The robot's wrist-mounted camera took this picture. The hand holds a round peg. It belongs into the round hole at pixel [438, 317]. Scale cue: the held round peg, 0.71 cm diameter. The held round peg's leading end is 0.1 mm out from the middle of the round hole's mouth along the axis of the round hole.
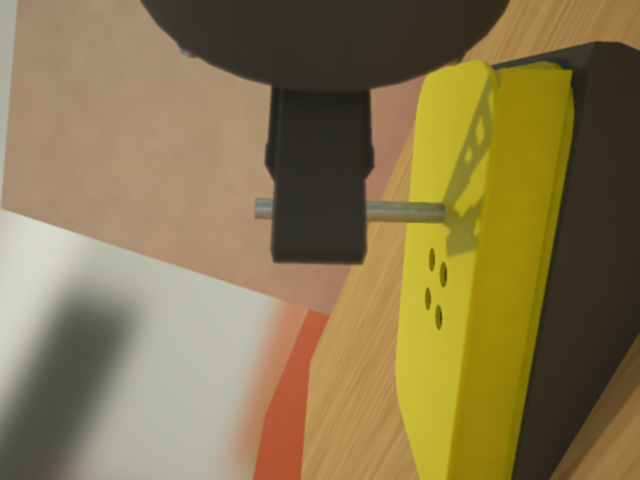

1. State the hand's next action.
Move the round peg 35.5 mm down in the image and 3.6 mm farther from the camera. Then push it straight in.
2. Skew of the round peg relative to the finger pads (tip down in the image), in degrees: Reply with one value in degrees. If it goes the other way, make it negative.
0.0
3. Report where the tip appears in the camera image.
x=442, y=213
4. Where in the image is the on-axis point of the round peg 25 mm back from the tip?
x=368, y=211
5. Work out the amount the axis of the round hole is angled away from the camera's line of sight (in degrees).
74.4
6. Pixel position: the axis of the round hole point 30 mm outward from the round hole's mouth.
x=351, y=315
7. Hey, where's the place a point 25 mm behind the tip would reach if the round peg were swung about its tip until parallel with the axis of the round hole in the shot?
x=368, y=211
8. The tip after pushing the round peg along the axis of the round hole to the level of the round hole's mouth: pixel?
x=442, y=213
